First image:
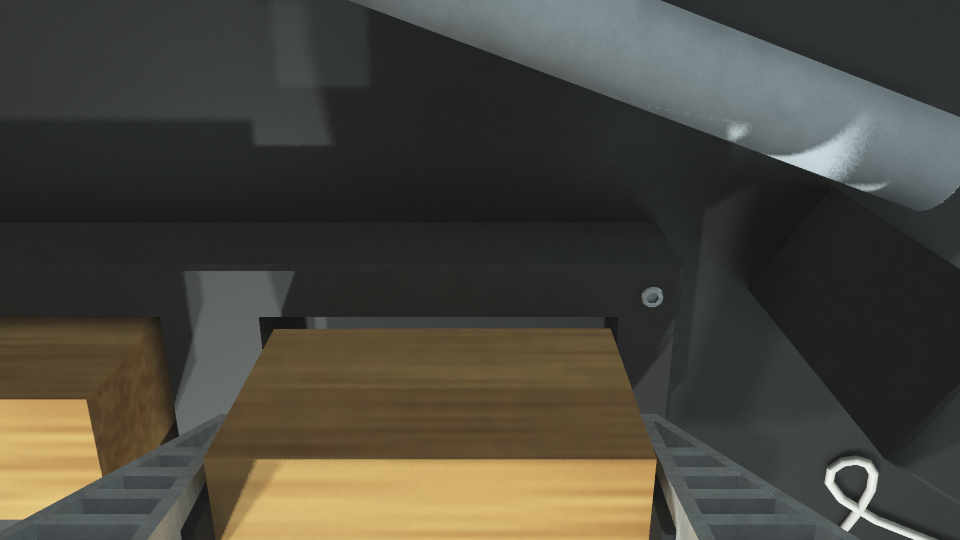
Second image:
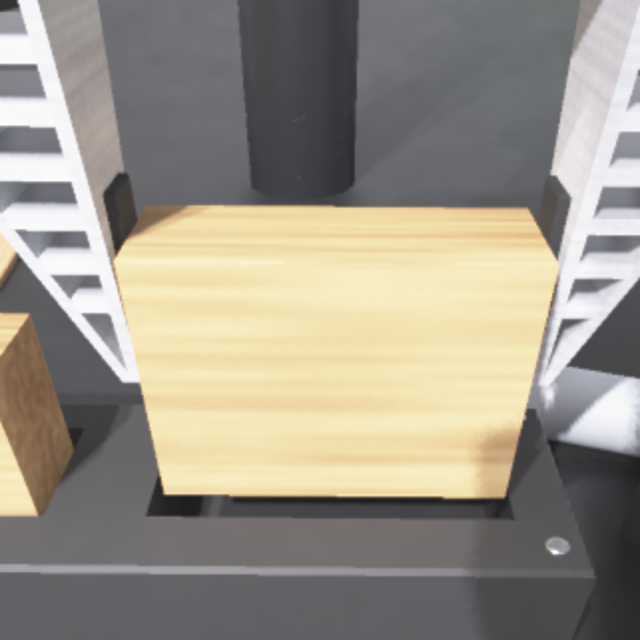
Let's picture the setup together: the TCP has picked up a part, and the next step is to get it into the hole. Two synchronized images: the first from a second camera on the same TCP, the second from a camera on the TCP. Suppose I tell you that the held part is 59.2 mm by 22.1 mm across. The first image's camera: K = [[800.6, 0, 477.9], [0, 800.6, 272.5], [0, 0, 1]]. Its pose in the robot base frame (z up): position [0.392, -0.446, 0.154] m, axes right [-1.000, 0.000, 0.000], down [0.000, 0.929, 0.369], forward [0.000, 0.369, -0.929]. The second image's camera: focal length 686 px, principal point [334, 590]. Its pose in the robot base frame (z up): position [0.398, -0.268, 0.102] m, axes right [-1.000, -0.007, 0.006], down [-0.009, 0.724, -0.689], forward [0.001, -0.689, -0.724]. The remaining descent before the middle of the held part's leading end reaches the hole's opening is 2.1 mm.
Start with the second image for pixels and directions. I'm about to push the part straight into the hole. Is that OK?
Yes. It's lined up and straight, so slide it straight in.
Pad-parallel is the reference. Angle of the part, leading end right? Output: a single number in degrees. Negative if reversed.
0
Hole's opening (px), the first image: [439, 383]
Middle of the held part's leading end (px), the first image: [443, 383]
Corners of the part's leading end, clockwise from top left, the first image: [274, 328], [610, 328], [603, 436], [285, 436]
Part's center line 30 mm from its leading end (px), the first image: [435, 486]
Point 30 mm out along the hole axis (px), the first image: [431, 483]
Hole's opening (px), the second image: [331, 471]
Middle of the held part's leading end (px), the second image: [335, 458]
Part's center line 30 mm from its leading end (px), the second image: [336, 296]
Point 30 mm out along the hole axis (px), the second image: [331, 313]
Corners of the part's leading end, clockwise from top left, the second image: [185, 423], [486, 426], [504, 497], [164, 494]
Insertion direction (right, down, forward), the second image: [-0.01, 0.69, 0.72]
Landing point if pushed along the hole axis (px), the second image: [335, 467]
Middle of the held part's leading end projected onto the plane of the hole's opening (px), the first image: [443, 378]
